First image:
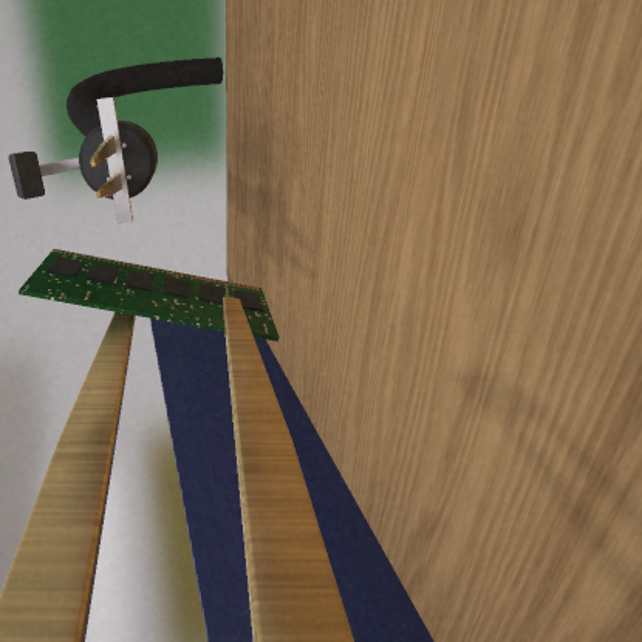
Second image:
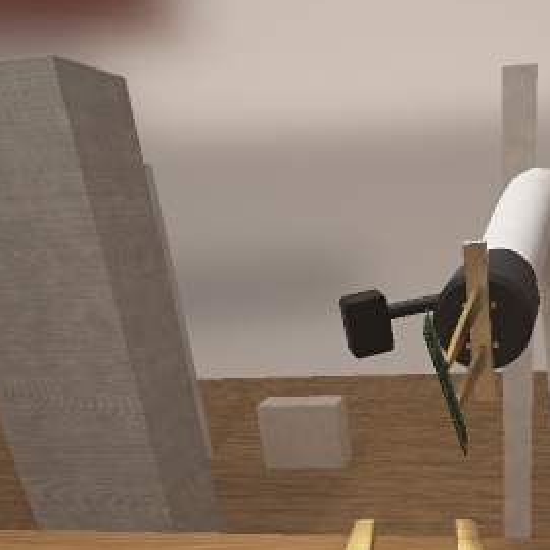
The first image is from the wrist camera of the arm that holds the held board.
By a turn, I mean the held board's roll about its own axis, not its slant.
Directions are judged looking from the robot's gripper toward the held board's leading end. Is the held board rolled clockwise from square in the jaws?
Yes
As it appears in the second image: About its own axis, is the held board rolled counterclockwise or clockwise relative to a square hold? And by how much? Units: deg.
Counterclockwise, 12 degrees
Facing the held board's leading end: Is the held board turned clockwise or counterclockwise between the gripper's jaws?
Counterclockwise
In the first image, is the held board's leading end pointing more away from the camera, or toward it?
Away
